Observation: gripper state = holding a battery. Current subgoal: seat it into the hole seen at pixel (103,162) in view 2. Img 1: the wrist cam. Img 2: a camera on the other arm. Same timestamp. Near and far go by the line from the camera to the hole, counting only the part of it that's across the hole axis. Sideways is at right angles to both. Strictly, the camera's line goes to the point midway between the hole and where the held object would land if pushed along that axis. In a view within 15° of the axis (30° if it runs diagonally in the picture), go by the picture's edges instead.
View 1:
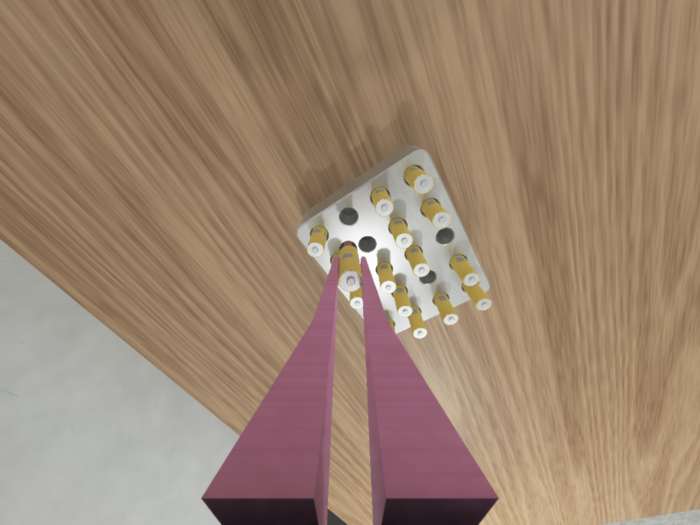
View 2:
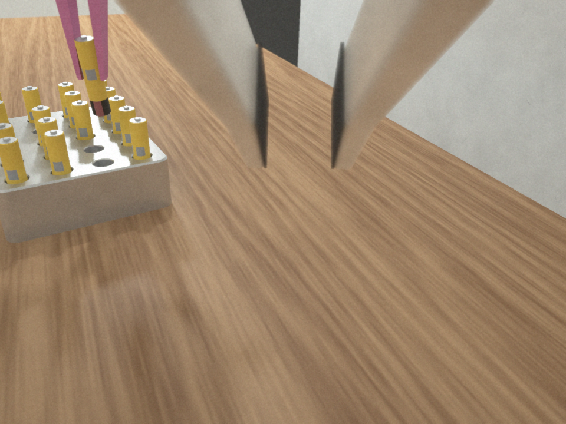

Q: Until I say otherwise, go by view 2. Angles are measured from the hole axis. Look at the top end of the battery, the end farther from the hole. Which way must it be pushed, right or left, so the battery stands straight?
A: Right
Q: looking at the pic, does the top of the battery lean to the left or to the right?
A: left
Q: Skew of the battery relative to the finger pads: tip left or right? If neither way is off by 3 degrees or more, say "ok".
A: ok
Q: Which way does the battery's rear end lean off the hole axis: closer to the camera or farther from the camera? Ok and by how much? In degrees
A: closer, 6 degrees
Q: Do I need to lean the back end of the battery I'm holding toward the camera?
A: No.
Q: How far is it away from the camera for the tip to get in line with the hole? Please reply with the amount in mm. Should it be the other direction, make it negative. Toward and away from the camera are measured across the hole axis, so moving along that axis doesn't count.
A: -9.3
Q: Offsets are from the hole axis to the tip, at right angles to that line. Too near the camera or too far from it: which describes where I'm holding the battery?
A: Too far from it.
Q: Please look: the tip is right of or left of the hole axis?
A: right
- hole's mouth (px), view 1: [348, 216]
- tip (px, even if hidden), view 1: [348, 249]
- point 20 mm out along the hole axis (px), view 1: [348, 227]
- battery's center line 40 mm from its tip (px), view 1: [350, 277]
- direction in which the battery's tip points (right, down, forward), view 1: [-0.03, -0.36, 0.93]
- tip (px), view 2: [102, 112]
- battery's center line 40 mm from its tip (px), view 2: [86, 46]
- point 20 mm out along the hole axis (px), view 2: [98, 131]
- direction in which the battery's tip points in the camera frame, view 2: [0.01, 0.79, 0.61]
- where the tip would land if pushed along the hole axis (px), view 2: [108, 155]
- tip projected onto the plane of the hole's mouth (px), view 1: [348, 231]
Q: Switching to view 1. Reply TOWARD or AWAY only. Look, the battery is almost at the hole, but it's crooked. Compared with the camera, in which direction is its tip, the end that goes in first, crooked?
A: AWAY
